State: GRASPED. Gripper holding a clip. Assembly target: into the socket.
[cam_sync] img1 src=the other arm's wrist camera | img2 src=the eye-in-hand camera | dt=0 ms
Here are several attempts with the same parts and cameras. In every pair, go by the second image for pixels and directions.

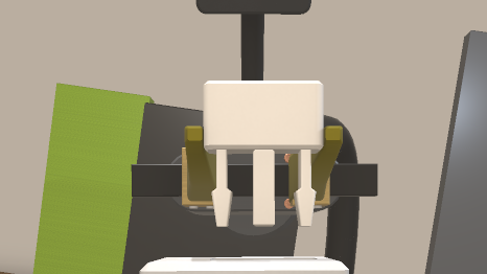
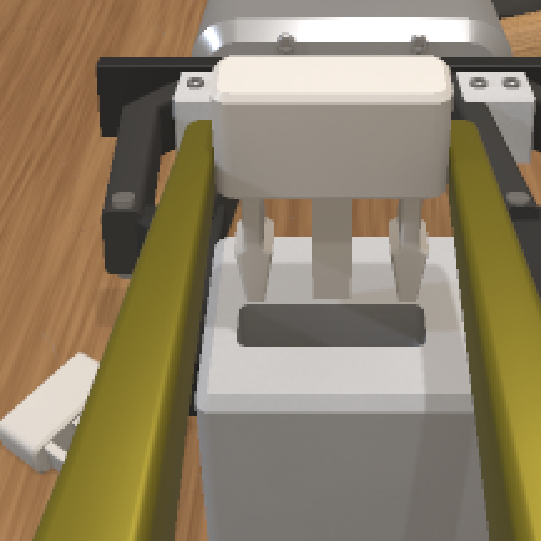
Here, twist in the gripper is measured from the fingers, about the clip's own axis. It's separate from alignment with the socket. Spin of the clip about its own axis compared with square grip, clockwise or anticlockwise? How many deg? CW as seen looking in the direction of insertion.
0°
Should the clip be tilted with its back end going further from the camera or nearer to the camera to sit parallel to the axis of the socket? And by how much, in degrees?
0°
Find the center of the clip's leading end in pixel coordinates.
x=331, y=283
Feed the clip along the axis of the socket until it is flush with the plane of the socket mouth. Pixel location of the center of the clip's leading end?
x=331, y=324

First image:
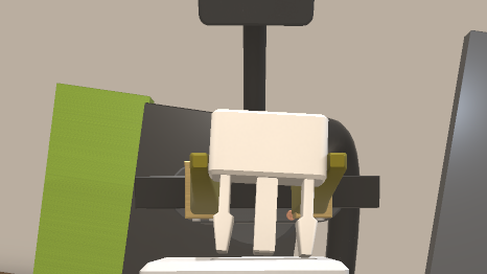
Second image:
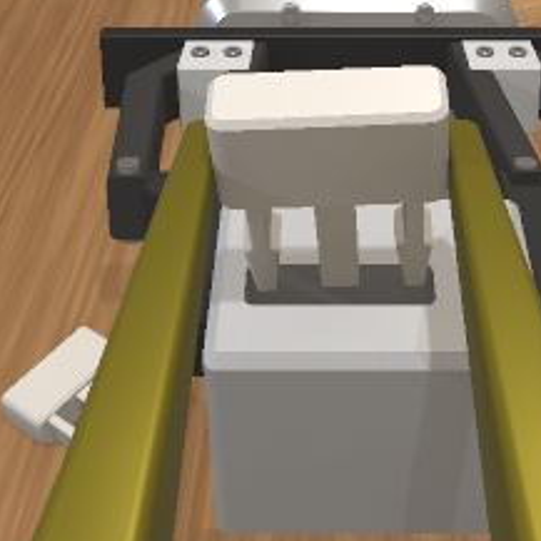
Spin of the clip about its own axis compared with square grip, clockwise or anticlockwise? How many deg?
0°
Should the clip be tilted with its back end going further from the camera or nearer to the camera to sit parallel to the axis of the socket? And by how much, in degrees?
further, 9°
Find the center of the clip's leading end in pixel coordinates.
x=340, y=267
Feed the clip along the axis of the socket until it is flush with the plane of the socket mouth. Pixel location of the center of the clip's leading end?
x=340, y=274
